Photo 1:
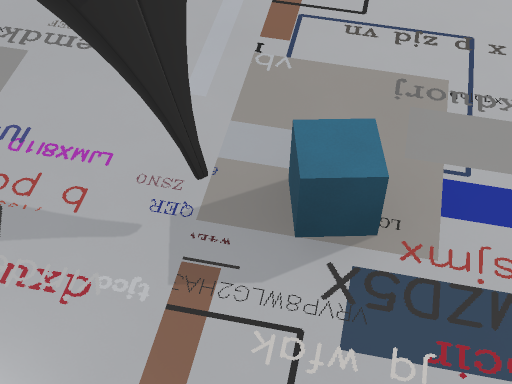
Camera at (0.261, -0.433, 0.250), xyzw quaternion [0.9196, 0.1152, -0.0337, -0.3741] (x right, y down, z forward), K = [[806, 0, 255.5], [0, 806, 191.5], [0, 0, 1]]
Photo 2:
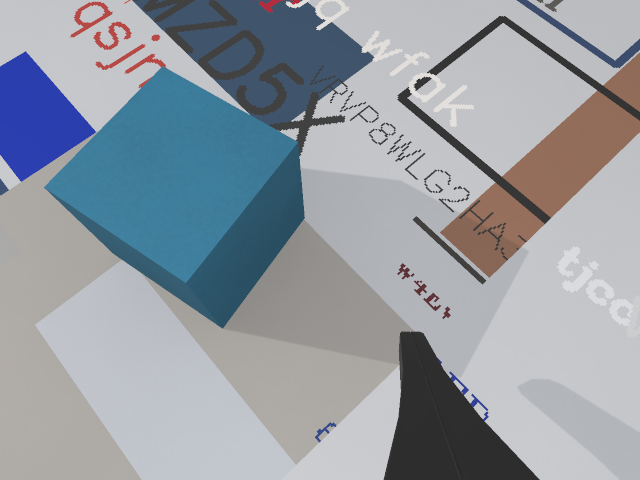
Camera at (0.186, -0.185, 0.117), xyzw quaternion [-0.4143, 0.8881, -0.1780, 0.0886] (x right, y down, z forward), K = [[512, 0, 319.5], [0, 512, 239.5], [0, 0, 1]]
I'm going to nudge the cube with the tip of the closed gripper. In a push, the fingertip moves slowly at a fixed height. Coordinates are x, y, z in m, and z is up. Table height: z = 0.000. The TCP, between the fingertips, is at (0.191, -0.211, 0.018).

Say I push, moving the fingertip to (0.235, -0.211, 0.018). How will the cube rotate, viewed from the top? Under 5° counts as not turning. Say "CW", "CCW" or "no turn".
CCW

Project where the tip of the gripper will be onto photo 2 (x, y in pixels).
(271, 186)

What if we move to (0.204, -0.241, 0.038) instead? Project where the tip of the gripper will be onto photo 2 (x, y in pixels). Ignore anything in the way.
(496, 152)
